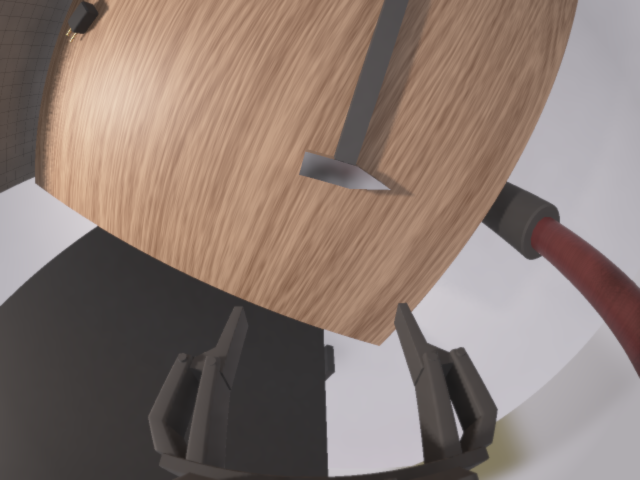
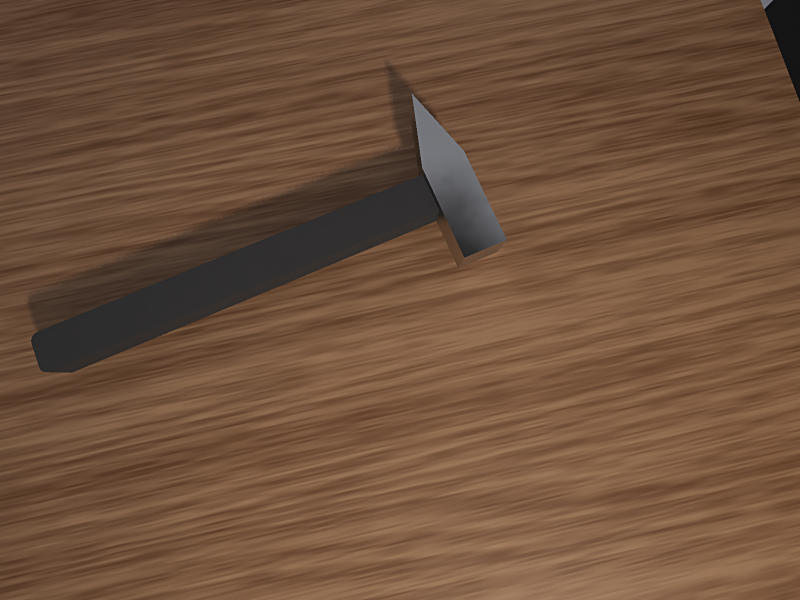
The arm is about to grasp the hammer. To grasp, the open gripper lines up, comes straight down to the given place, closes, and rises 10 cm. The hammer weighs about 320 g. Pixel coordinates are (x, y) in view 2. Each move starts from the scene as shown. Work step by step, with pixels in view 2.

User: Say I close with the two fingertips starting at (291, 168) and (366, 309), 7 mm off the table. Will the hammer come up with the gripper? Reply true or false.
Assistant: Way in: clear.
The fingers overlap it by 10 mm from their tips.
Width at the pads: 21 mm
Once gripped, the pads press on it head-on.
Weight: about 320 g
Center of mass: (425, 203), 52 mm horizontally from the middle of where it's gripped
The pads can hold that.
Answer: true

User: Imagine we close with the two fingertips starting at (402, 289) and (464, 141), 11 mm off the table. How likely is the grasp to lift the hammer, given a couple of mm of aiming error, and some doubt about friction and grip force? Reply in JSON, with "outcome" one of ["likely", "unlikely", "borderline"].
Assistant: Way in: clear.
The fingers overlap it by 11 mm from their tips.
Width at the pads: 42 mm
Once gripped, the pads press on it about 35° from head-on.
Weight: about 320 g
Center of mass: (425, 203), 11 mm horizontally from the middle of where it's gripped
The pads can hold that.
Answer: {"outcome": "likely"}

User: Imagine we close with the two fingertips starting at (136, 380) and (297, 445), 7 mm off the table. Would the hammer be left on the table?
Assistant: Way in: clear.
Between the pads: nothing. They close 18 mm to the side of it.
Answer: Yes.

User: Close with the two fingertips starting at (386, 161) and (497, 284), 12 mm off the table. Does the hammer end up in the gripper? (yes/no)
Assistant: Way in: clear.
The fingers overlap it by 11 mm from their tips.
Width at the pads: 54 mm
Once gripped, the pads press on it about 15° from head-on.
Weight: about 320 g
Center of mass: (425, 203), 13 mm horizontally from the middle of where it's gripped
The pads can hold that.
Answer: yes

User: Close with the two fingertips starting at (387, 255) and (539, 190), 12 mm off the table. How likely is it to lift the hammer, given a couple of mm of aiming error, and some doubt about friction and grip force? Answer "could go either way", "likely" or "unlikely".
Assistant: Way in: clear.
The fingers overlap it by 10 mm from their tips.
Width at the pads: 22 mm
Once gripped, the pads press on it head-on.
Weight: about 320 g
Center of mass: (425, 203), 23 mm horizontally from the middle of where it's gripped
The pads can hold that.
Answer: likely

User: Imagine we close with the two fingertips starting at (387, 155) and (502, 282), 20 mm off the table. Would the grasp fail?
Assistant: Way in: clear.
The fingers overlap it by 2 mm from their tips.
They meet a corner or a slope.
That's too steep for friction to hold.
Answer: Yes
